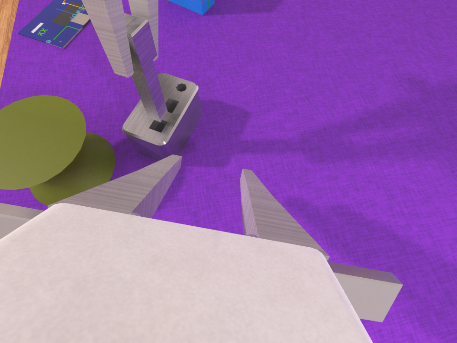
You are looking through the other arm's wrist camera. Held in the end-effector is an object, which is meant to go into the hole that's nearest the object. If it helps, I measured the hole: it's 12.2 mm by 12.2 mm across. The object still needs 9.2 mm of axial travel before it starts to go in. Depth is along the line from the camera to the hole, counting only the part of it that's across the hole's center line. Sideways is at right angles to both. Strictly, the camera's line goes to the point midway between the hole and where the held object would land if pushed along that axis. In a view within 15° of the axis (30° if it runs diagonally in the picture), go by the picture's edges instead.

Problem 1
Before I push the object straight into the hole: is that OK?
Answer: Not yet. Swing the object's tail end 3.1 degrees left and 2.9 degrees toward the camera, pivoting on its lower end. Move the object 3.3 mm left and 3.0 mm toward the camera. Then guide it straight in.
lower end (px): (158, 114)
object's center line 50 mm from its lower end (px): (141, 65)
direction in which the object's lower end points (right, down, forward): [-0.05, 0.46, 0.89]
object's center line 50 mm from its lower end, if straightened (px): (138, 68)
